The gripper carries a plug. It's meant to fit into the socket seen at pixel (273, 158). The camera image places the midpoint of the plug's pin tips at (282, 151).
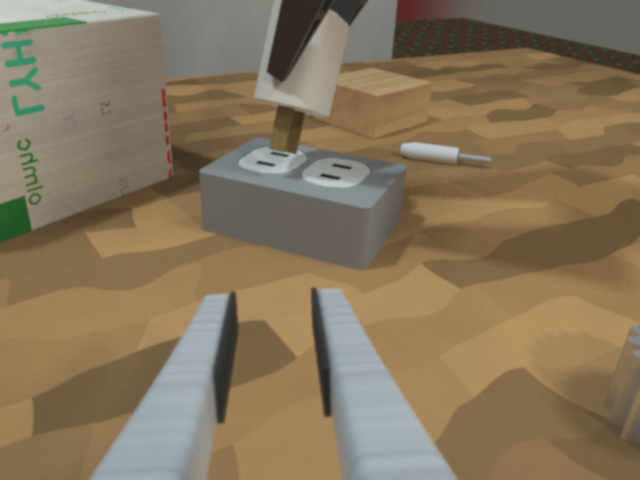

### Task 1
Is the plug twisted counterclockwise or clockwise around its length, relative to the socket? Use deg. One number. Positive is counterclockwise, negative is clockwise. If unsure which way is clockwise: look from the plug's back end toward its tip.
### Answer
2

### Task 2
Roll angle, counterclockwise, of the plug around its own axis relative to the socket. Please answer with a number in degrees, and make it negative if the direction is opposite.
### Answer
2

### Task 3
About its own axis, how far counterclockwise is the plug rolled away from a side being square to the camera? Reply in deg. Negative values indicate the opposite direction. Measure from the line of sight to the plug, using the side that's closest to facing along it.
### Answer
-22

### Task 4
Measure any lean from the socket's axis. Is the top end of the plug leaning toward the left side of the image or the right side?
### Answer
Right side

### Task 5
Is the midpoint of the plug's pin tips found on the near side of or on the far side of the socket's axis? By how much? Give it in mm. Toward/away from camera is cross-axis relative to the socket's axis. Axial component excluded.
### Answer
near side, 17.2 mm

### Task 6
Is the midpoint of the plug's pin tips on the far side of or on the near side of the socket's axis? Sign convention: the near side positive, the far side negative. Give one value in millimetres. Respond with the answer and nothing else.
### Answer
17.2

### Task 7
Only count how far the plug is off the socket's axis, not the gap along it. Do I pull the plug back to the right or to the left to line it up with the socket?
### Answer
left

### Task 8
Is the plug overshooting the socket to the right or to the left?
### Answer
right

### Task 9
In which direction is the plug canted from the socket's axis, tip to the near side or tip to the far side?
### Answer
near side

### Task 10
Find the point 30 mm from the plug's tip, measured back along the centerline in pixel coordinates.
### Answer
(299, 74)

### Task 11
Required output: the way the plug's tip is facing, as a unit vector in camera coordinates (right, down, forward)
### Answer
[-0.22, 0.96, 0.15]

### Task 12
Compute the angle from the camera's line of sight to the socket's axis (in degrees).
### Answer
69 deg

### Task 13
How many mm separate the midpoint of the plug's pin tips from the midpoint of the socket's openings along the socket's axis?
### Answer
9.5 mm

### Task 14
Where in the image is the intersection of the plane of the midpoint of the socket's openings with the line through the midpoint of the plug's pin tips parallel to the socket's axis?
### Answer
(282, 174)

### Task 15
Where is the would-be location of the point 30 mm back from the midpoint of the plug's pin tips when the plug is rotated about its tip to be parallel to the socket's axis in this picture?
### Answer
(284, 74)

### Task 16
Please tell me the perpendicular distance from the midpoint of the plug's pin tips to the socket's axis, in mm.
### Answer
17.7 mm
